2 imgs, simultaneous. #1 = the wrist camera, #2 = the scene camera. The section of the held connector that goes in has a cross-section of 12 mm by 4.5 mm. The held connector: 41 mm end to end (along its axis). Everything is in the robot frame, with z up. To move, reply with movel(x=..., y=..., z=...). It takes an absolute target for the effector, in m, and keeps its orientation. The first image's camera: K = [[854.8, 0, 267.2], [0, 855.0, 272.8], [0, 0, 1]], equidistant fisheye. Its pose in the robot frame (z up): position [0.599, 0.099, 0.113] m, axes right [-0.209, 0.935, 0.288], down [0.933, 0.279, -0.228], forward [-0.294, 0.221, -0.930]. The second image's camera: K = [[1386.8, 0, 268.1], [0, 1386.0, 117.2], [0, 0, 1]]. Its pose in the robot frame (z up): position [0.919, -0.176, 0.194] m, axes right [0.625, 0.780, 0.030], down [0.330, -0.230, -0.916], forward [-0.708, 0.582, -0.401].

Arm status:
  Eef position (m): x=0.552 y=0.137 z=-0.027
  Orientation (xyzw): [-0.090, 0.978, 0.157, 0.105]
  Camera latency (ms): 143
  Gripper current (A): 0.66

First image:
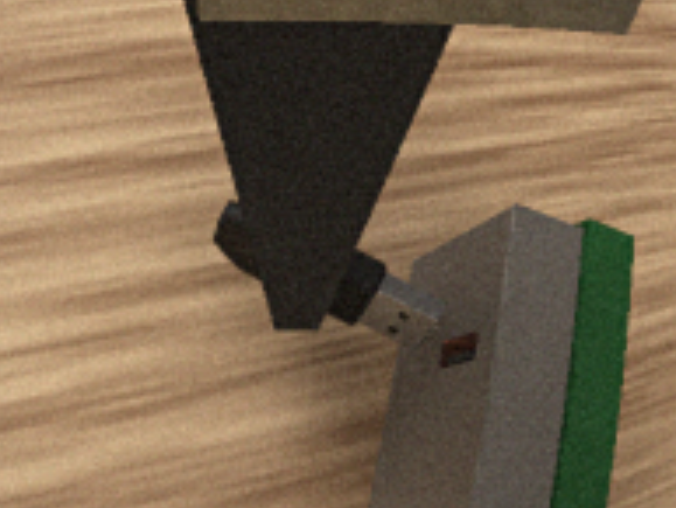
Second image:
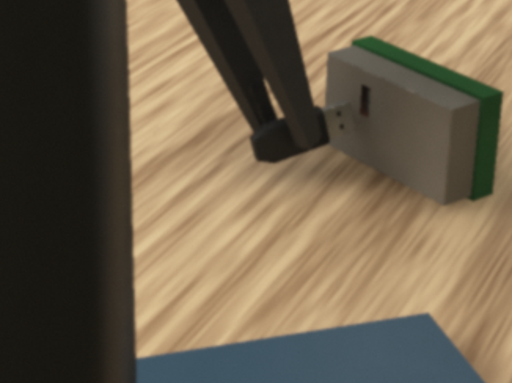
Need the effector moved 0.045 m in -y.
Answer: movel(x=0.552, y=0.092, z=-0.027)
